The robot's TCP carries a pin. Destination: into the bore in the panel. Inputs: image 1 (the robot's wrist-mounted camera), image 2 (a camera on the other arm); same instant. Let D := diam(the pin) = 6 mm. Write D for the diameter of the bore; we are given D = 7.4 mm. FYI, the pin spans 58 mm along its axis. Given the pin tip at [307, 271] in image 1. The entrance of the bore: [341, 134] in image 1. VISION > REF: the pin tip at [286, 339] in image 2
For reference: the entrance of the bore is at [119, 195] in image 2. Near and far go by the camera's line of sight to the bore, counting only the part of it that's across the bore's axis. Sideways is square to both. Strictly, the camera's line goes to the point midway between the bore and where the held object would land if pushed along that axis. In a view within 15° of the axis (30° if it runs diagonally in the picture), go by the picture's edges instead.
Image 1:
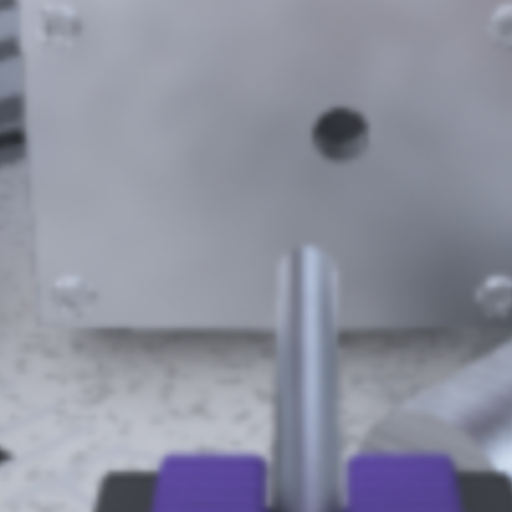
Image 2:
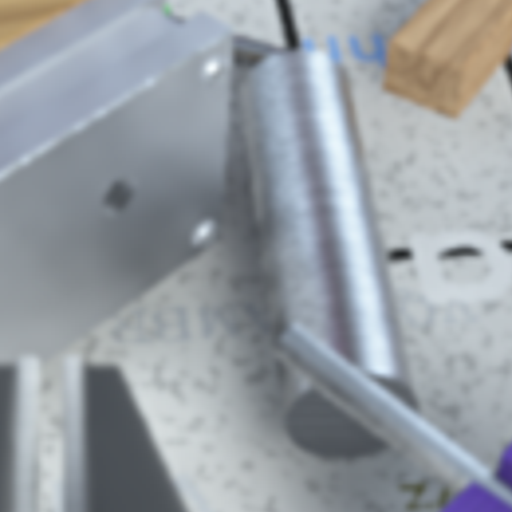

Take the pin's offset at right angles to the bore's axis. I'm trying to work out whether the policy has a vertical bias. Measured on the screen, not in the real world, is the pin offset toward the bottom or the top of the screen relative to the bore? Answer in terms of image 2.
Bottom

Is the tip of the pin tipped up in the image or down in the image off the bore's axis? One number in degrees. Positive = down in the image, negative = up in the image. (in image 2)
-3.6

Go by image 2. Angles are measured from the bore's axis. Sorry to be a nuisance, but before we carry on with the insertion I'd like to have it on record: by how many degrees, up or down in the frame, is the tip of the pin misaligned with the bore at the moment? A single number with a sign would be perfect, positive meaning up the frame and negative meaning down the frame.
+3.6°

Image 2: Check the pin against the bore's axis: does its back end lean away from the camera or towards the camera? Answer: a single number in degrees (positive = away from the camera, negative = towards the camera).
+4.6
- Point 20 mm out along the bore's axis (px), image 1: [345, 191]
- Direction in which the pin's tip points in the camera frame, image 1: [0.00, -0.37, 0.93]
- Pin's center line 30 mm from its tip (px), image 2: [437, 456]
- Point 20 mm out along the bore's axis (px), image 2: [207, 255]
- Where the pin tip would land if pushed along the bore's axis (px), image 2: [100, 211]
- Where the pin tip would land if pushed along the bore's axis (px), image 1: [307, 140]
